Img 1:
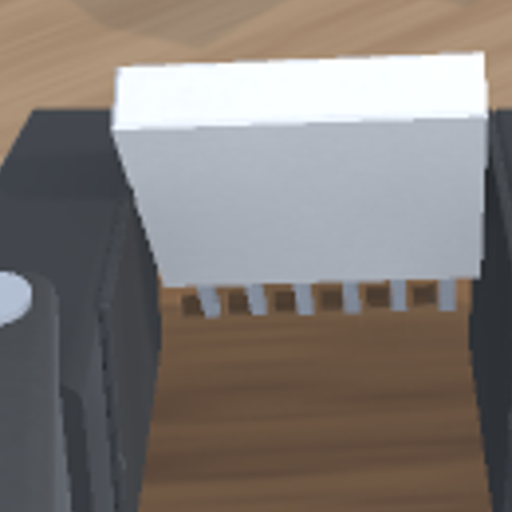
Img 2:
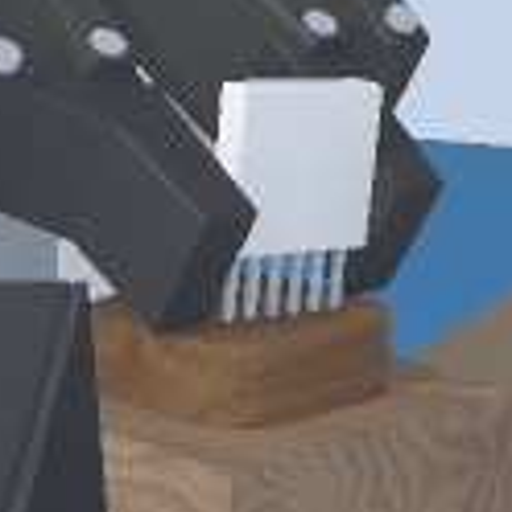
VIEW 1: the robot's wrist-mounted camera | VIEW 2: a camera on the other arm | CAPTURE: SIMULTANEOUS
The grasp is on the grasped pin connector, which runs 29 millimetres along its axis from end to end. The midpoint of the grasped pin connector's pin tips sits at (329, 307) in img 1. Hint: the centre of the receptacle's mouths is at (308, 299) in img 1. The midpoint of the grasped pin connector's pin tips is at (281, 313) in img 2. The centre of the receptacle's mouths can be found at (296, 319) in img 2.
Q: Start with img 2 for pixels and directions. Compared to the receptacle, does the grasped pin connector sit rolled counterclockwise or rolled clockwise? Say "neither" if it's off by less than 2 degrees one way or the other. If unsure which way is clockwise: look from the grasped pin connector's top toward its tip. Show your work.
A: Across its tip, its midline runs from (224, 319) to (336, 306)
Matched to the receptacle, that would run from (226, 320) to (333, 305)
So it's rolled about 3° clockwise
Answer: Clockwise

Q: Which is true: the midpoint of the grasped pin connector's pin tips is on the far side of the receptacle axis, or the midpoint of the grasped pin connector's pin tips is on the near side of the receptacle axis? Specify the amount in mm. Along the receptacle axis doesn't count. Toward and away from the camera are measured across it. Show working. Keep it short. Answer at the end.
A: Img 2: tip at (281, 313), receptacle at (296, 319)
Img 1: tip at (329, 307), receptacle at (308, 299)
Let g be the gap along the axis, d the offset away from img 2's camera, and s the offset to the right in img 2
s ≈ -1.9 mm
In img 2 it looks 0.7 mm out along the axis: 0.97 g + 0.25 d = 0.7
In img 1 it looks -0.6 mm out along the axis: 0.38 g - 0.7 d + 0.61 s = -0.6
Solving: g = 0.8 mm, d = -0.4 mm
Answer: 0.4 mm to the near side
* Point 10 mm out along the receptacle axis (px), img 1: (307, 244)
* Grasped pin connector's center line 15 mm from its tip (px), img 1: (315, 208)
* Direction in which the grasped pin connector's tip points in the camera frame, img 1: [0.07, 0.48, 0.88]
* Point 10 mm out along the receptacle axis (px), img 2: (296, 242)
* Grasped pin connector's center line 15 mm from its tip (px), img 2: (293, 197)
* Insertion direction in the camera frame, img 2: [-0.01, 0.95, 0.31]
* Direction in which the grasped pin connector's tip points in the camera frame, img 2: [-0.11, 0.95, 0.31]
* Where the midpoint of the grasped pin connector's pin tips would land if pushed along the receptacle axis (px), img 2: (281, 319)
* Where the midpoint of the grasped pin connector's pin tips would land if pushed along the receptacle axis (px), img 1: (329, 311)
